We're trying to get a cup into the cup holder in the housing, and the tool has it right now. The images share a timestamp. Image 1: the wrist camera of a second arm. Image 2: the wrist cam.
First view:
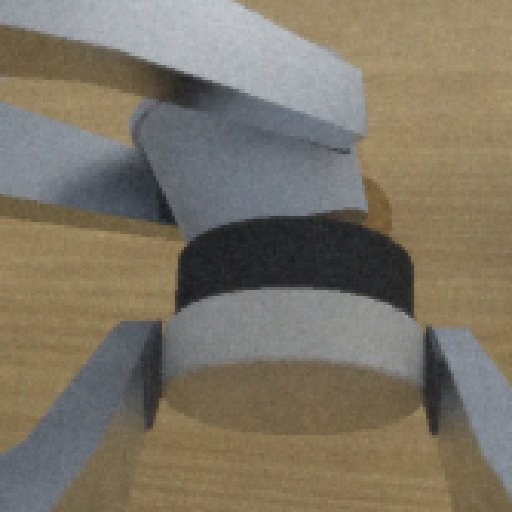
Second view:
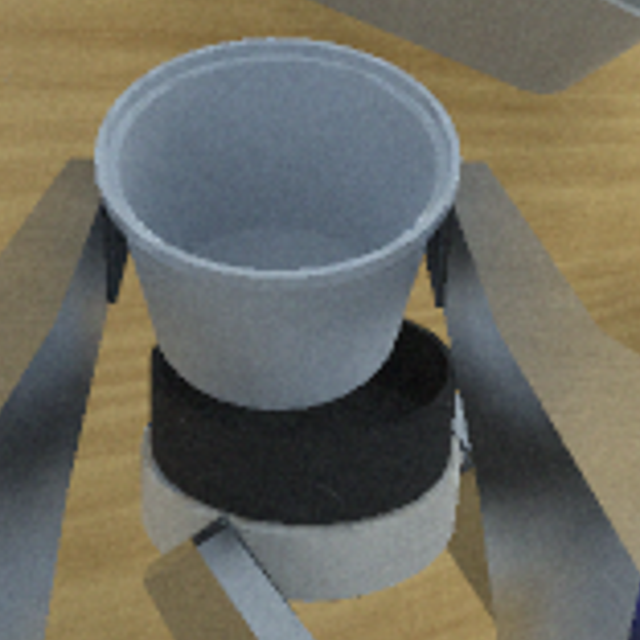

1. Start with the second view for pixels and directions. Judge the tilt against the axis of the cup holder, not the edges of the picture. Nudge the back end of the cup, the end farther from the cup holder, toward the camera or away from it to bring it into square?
Away from it
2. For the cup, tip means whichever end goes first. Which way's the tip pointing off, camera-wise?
Away from the camera.
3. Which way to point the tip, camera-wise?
Toward the camera.
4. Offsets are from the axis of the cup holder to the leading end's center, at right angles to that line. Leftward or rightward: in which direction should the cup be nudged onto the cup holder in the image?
Rightward
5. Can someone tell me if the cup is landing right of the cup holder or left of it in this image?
It's landing left of it.
